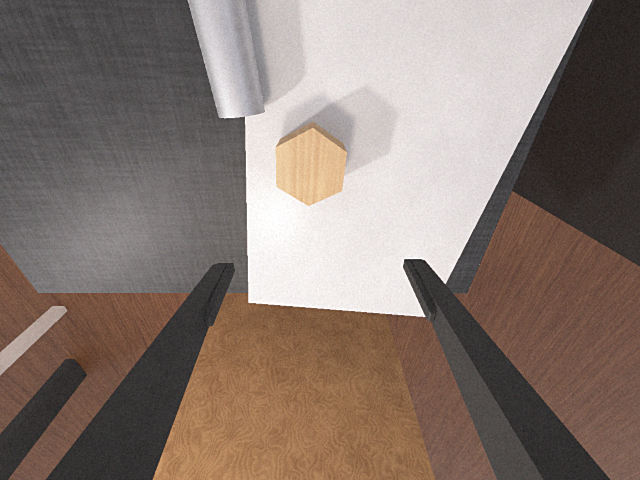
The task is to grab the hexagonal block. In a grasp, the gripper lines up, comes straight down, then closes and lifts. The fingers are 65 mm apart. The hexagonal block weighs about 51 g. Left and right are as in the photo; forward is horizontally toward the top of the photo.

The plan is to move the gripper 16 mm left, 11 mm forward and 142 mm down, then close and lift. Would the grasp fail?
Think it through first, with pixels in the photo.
Open fingertips: (258, 148) and (337, 147)
Their height above the table: 18 mm
Way in: a finger hits the hexagonal block at (339, 153).
Answer: Yes

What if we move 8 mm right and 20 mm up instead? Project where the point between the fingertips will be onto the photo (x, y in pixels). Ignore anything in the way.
(345, 302)

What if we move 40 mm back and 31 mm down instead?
(318, 287)

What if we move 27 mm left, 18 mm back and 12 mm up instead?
(249, 321)

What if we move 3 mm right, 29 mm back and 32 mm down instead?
(323, 270)

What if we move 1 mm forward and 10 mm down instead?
(318, 247)

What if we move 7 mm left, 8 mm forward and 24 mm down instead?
(301, 217)

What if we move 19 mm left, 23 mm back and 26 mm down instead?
(282, 268)
